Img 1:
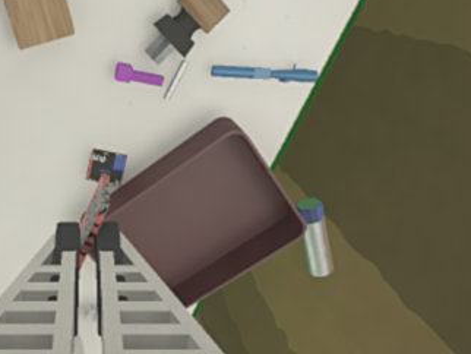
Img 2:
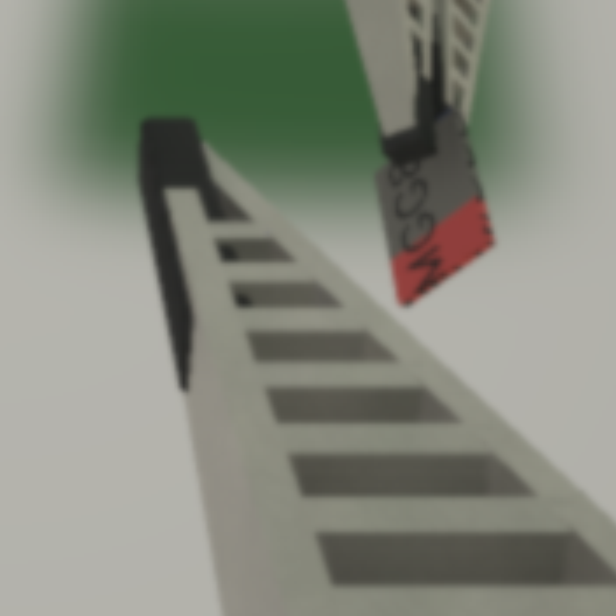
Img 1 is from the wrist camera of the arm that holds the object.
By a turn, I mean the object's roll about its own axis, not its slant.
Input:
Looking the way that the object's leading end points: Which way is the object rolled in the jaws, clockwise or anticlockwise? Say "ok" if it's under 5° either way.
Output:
Clockwise

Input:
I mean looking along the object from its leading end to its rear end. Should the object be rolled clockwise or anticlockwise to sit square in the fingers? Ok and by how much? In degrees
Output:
22° clockwise
